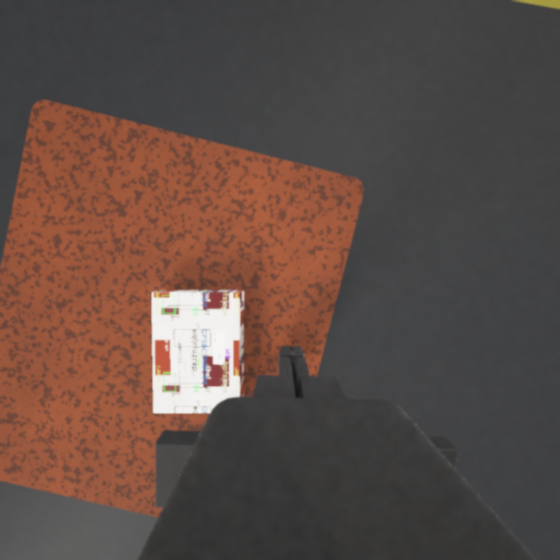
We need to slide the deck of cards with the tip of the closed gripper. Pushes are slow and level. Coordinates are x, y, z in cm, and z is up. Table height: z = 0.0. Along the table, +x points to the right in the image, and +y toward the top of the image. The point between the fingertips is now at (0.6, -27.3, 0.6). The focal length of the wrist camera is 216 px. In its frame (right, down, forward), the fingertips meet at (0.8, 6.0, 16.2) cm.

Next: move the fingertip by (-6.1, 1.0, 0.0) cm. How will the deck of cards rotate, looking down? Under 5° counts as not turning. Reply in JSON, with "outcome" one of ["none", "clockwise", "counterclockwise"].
{"outcome": "none"}

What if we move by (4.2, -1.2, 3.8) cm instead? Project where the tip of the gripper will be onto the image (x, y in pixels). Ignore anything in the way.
(367, 408)

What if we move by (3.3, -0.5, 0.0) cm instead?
(335, 366)

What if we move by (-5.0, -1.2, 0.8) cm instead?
(220, 382)
